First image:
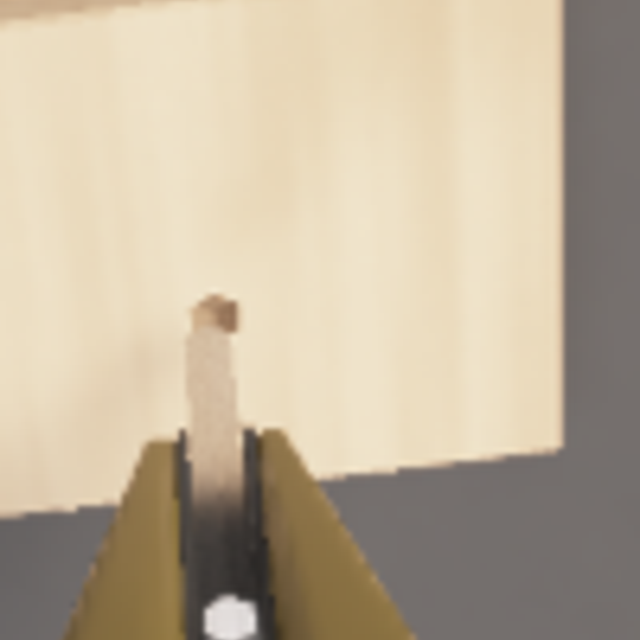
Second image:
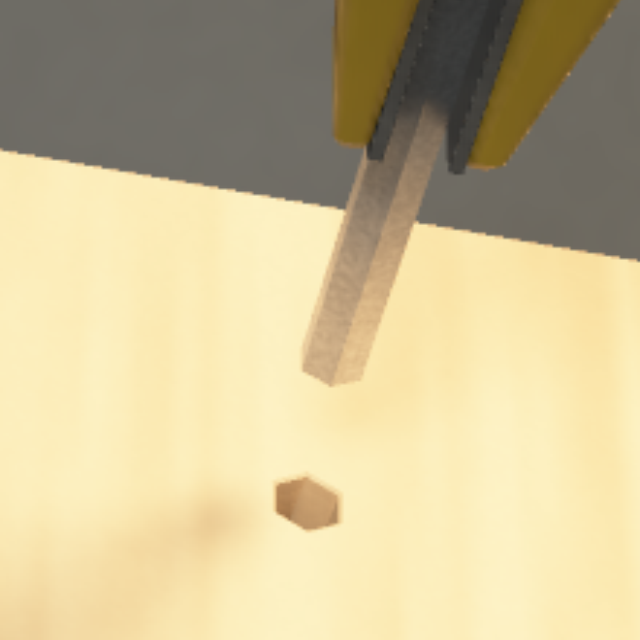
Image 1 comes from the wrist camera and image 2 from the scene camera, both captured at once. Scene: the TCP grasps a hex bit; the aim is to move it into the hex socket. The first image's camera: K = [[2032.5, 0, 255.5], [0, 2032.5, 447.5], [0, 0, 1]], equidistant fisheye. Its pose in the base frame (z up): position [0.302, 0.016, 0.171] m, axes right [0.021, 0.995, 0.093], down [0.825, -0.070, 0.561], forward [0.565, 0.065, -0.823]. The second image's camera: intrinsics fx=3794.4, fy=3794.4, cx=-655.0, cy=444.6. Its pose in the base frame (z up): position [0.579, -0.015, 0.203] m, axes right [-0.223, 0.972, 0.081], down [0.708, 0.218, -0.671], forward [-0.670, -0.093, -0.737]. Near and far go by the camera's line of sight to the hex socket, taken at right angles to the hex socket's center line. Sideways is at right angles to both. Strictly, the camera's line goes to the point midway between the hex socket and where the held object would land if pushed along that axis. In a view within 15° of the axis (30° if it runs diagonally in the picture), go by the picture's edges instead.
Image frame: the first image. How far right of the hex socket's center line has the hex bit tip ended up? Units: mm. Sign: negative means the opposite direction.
-1.0
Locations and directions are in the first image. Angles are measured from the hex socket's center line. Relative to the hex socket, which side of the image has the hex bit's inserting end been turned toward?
Right
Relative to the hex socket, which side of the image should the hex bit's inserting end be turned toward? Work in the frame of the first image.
Left
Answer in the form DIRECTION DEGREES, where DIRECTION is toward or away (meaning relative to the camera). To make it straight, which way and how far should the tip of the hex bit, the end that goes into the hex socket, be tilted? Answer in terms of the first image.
toward 3
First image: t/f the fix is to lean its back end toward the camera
false
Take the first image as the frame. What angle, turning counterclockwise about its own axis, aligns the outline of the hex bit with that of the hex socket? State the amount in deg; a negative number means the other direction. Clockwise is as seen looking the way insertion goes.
2
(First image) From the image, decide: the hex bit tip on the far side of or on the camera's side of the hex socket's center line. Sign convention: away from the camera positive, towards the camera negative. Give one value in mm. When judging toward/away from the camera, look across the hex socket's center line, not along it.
-3.3
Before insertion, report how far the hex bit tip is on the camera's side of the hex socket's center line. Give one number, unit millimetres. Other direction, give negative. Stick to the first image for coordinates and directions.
3.3
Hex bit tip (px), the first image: [208, 346]
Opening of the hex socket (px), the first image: [215, 319]
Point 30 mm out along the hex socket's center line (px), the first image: [245, 517]
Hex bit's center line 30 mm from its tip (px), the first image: [223, 546]
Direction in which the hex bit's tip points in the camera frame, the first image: [-0.06, -0.52, 0.85]
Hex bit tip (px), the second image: [330, 367]
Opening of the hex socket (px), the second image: [307, 501]
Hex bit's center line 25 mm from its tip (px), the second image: [426, 72]
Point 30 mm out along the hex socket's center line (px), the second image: [437, 182]
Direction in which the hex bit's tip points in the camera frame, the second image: [-0.06, 0.72, 0.70]
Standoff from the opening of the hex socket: 9.7 mm
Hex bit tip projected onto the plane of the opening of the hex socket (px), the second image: [291, 464]
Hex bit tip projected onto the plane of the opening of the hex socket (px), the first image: [200, 289]
